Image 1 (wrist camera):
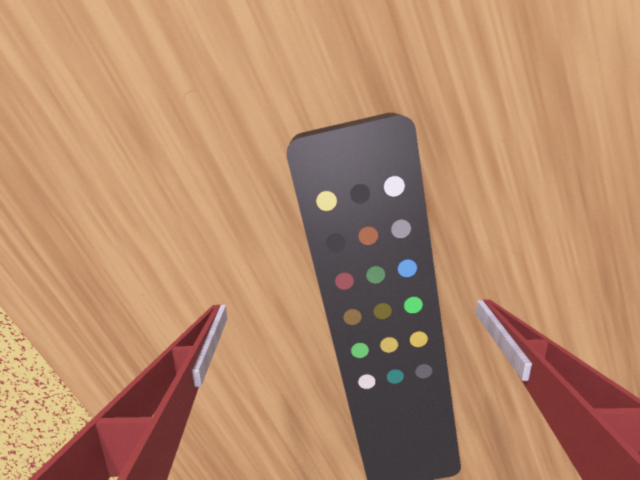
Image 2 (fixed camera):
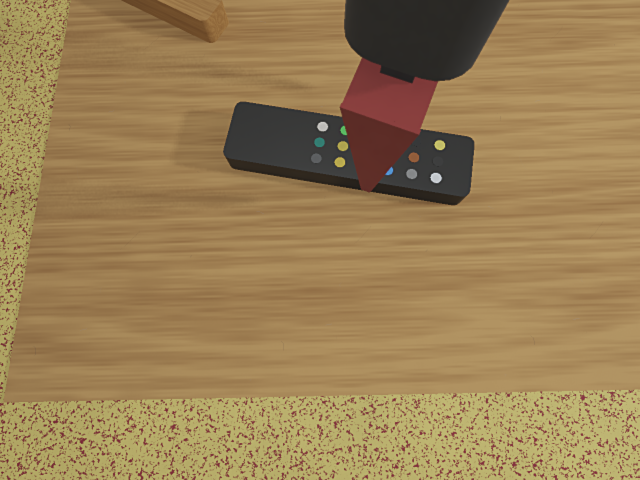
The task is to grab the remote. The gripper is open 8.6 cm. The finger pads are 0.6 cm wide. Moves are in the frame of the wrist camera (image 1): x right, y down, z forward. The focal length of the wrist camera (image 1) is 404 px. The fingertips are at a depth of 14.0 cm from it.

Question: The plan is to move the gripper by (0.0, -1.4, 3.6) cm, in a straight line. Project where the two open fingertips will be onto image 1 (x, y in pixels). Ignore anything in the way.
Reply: (245, 265) and (443, 261)

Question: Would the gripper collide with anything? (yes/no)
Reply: yes

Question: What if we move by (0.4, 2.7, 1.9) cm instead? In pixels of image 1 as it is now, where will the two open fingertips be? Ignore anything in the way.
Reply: (247, 372) and (466, 368)

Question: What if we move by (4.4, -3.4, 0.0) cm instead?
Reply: (355, 214) and (604, 209)

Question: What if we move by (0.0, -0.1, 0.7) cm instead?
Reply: (231, 304) and (468, 299)
